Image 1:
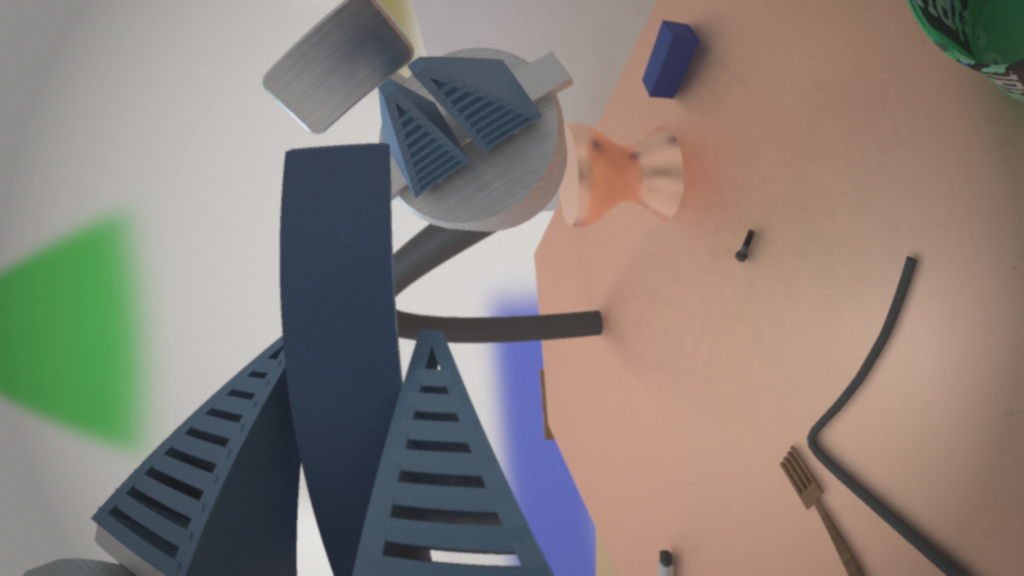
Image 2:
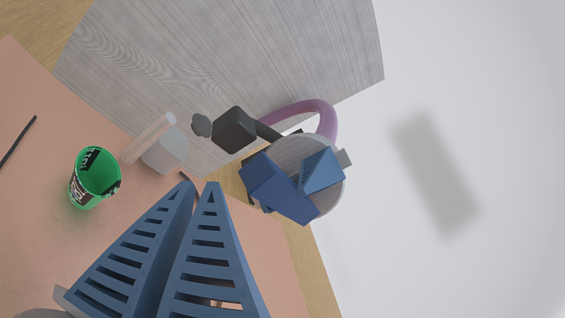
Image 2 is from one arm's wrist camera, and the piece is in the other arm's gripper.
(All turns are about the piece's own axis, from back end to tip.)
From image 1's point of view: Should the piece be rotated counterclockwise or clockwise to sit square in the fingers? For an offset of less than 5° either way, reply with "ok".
Counterclockwise
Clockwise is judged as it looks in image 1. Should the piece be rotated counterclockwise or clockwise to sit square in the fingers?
Counterclockwise
